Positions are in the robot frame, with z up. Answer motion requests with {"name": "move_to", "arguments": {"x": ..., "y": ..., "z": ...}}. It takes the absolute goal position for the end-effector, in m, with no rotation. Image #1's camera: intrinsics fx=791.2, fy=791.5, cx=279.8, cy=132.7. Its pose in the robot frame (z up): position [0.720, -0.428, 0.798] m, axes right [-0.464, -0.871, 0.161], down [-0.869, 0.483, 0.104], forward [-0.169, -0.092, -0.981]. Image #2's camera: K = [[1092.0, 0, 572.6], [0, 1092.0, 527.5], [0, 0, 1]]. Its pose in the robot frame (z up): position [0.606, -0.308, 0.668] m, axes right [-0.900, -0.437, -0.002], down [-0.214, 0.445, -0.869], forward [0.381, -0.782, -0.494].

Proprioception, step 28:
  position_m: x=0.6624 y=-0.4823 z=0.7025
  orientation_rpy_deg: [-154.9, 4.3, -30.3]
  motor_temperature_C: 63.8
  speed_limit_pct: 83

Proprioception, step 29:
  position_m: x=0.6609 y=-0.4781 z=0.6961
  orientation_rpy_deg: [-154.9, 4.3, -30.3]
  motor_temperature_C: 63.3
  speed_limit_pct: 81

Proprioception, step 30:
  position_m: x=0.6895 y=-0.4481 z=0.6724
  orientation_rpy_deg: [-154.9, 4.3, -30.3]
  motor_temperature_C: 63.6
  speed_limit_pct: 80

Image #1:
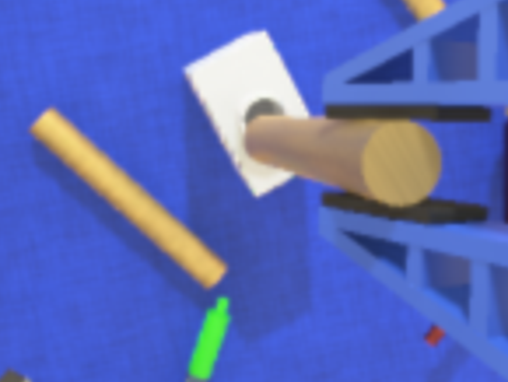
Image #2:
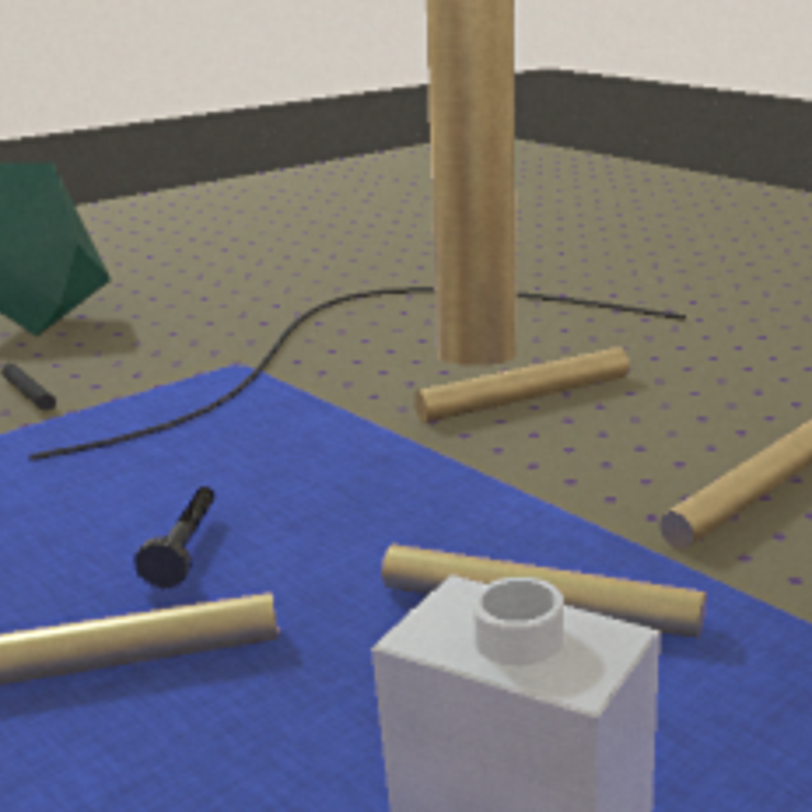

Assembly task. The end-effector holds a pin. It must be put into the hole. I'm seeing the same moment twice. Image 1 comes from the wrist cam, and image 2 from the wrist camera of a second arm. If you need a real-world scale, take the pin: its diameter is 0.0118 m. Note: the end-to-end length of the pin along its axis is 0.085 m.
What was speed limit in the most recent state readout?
80%

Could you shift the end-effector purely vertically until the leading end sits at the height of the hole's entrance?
{"name": "move_to", "arguments": {"x": 0.6895, "y": -0.4481, "z": 0.6253}}

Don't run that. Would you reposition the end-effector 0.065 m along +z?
{"name": "move_to", "arguments": {"x": 0.6895, "y": -0.4481, "z": 0.7374}}
